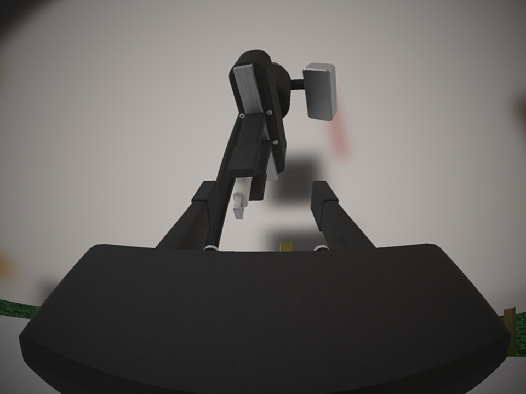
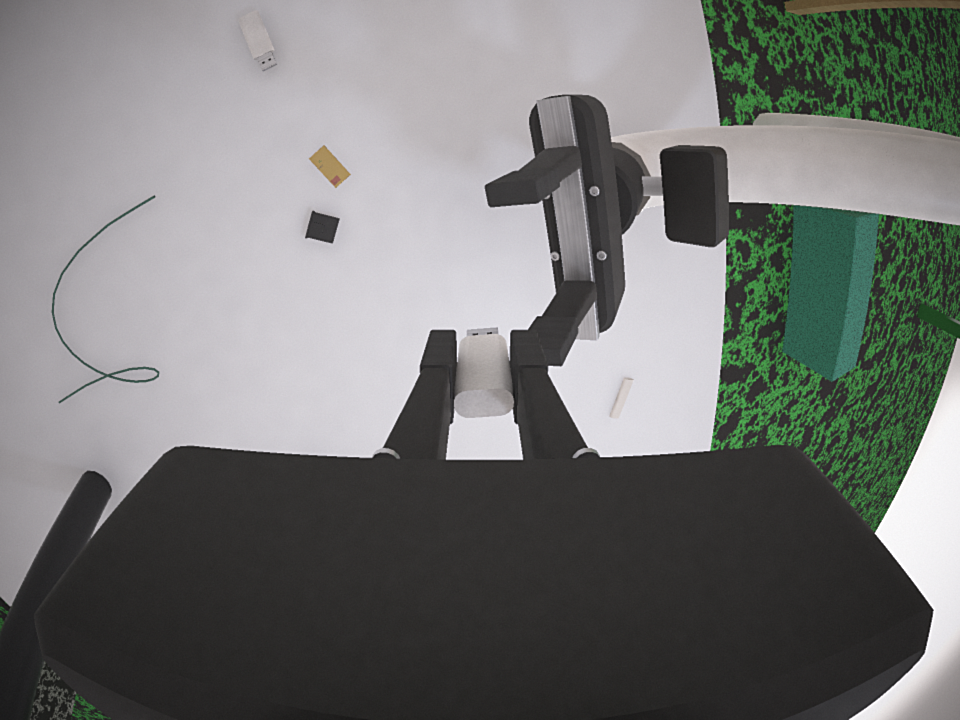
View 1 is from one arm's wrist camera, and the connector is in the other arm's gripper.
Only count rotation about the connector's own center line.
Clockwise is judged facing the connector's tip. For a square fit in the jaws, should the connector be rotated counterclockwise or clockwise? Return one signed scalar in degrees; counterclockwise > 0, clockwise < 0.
4.8
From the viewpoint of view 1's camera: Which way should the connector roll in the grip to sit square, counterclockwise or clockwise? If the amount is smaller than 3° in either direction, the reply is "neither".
Counterclockwise
